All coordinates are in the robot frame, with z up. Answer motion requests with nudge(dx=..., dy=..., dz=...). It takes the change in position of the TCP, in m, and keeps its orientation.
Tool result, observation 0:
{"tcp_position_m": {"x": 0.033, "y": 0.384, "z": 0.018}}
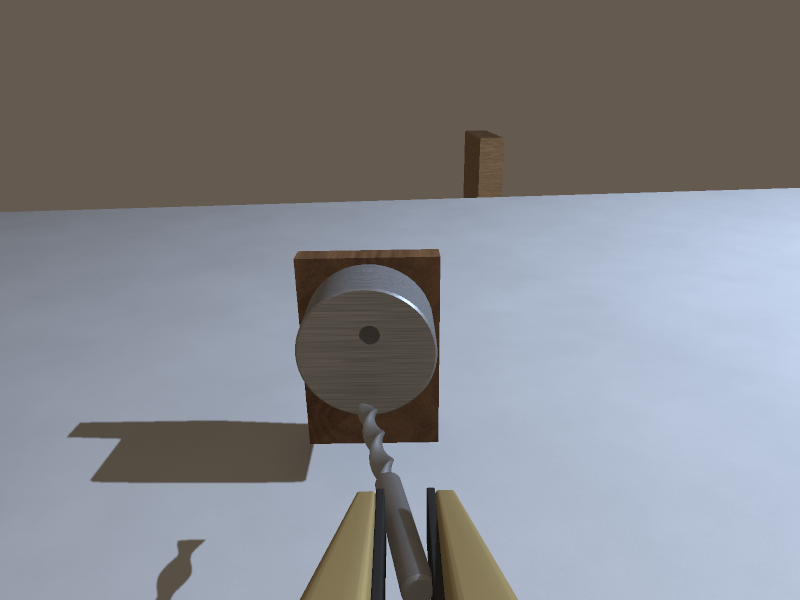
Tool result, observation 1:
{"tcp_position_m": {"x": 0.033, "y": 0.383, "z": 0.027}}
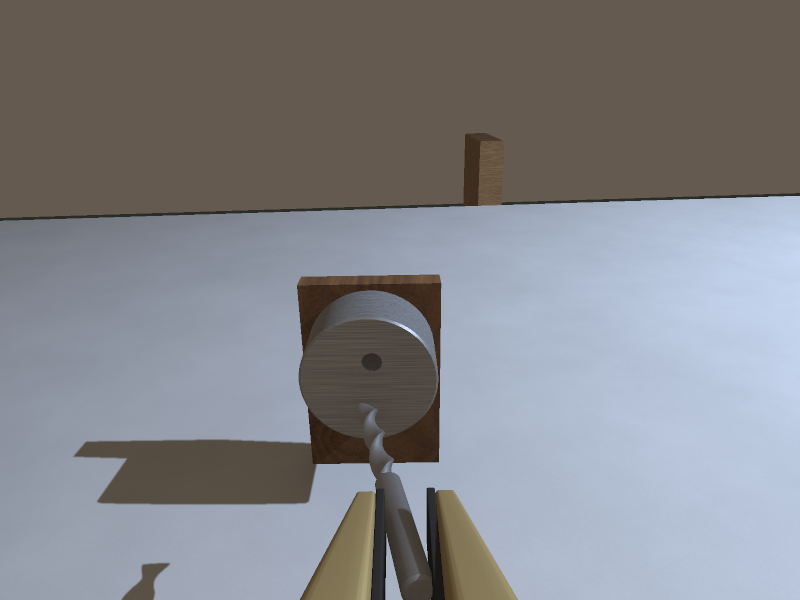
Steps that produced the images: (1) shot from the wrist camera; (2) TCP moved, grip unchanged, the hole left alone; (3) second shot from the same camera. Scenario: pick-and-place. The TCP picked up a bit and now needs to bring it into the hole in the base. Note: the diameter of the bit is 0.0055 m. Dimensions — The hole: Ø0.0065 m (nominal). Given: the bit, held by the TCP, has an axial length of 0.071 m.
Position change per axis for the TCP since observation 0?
{"x": 0.000, "y": -0.001, "z": 0.009}
